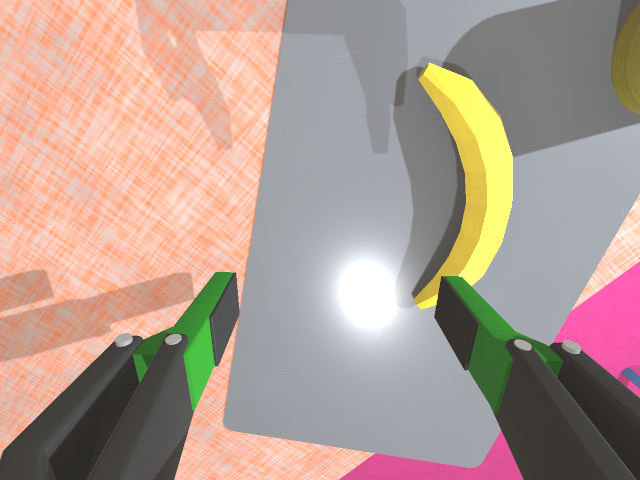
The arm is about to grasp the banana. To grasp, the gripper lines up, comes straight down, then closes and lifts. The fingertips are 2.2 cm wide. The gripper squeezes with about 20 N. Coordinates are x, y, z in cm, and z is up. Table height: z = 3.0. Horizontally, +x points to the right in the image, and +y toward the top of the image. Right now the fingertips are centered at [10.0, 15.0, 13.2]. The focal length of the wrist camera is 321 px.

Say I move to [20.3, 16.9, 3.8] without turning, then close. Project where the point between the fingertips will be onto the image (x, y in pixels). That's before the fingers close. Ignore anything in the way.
[475, 205]

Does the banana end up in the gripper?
Yes
